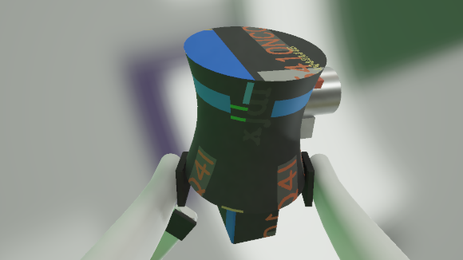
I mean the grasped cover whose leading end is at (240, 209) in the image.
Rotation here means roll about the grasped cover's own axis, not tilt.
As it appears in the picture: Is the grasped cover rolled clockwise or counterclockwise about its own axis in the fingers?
Counterclockwise
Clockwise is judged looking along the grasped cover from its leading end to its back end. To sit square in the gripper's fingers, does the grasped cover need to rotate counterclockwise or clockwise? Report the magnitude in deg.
Counterclockwise, 19 degrees
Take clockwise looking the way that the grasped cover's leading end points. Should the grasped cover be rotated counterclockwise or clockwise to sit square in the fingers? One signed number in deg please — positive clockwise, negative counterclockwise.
+19
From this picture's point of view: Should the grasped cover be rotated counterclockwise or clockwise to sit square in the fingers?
Clockwise
